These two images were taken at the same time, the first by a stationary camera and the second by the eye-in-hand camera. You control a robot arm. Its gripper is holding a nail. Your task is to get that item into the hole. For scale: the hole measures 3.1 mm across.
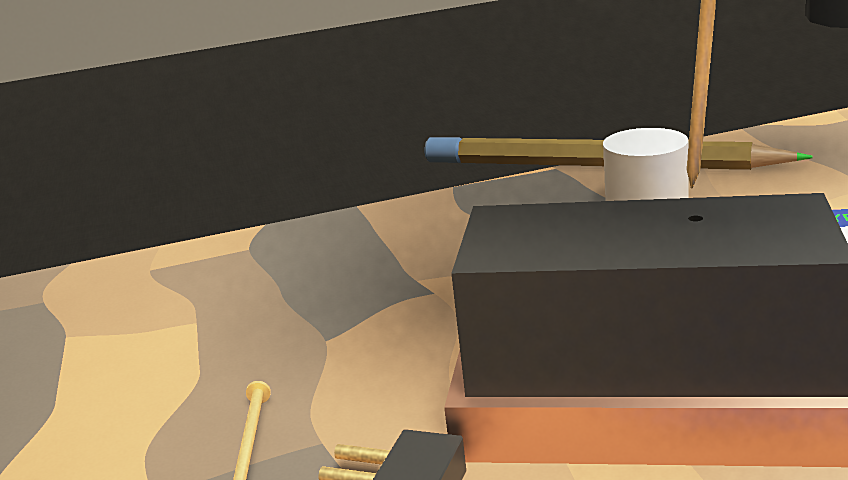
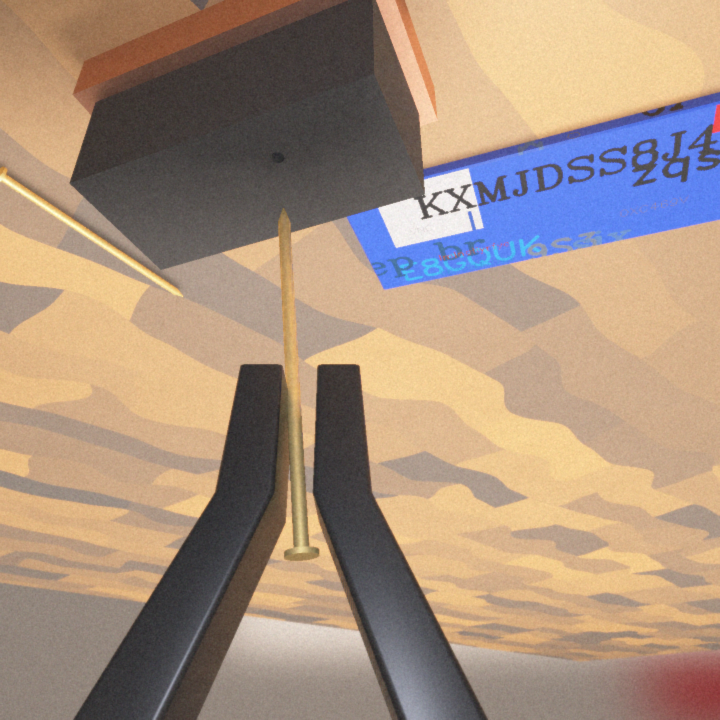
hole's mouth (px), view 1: (695, 218)
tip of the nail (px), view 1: (691, 188)
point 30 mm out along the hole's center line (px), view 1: (695, 81)
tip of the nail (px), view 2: (283, 208)
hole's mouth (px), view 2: (277, 157)
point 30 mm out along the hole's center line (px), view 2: (268, 261)
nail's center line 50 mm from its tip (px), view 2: (294, 408)
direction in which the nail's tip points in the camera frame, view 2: [-0.10, -0.87, 0.49]
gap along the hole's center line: 9.5 mm
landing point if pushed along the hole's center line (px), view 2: (285, 178)
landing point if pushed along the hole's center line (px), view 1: (692, 230)
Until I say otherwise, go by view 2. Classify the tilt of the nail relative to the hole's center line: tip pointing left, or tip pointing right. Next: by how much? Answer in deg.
left, 6°
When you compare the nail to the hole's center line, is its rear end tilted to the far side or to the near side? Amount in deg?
0°
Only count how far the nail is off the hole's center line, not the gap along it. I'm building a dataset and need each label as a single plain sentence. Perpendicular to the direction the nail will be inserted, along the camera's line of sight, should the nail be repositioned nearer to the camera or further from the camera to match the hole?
It should be repositioned nearer to the camera.
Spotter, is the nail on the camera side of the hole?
No
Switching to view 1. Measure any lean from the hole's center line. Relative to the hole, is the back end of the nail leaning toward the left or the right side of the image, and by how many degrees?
Toward the right side, 5 degrees
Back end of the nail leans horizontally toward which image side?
Right
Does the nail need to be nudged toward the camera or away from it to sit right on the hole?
Away from it
